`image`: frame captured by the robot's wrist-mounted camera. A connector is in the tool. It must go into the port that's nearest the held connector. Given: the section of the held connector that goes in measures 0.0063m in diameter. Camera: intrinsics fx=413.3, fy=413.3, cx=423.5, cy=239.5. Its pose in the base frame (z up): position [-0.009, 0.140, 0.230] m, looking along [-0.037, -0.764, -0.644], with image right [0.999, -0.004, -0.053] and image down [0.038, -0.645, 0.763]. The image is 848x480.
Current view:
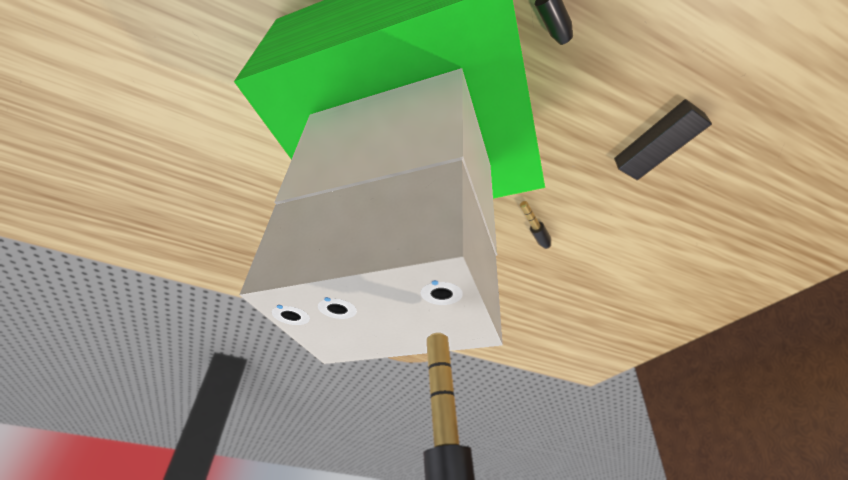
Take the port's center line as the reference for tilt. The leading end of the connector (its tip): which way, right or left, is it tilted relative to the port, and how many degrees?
Left, 7°
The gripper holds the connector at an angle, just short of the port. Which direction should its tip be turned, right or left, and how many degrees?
Right, 7 degrees
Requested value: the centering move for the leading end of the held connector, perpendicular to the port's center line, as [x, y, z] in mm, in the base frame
[0.9, 6.3, 0.0]
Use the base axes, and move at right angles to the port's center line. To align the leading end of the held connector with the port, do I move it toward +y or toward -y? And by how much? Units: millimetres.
+y, 6.3 mm
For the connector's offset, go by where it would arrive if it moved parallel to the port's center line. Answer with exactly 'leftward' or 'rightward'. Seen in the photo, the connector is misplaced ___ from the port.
leftward
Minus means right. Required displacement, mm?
-0.9 mm
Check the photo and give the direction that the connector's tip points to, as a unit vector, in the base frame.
[-0.12, 0.04, -0.99]
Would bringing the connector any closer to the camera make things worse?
No
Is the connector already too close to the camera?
No
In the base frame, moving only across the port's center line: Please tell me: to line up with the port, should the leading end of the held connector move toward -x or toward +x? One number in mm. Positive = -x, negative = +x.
-0.9
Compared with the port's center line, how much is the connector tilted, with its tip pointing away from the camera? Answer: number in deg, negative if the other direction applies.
-3
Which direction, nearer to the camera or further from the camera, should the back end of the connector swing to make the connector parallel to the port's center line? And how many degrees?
Nearer, 3 degrees
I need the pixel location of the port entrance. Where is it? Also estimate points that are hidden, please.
(441, 293)
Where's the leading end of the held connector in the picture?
(437, 335)
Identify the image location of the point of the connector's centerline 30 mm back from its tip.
(447, 450)
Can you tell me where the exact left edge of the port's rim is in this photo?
(430, 293)
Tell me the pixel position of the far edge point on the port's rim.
(441, 299)
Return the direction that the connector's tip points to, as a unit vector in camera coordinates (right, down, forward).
[-0.06, -0.79, 0.61]
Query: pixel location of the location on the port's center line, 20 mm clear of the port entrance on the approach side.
(439, 358)
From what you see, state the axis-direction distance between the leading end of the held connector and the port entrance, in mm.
10.3 mm
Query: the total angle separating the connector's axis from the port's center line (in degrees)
7 degrees
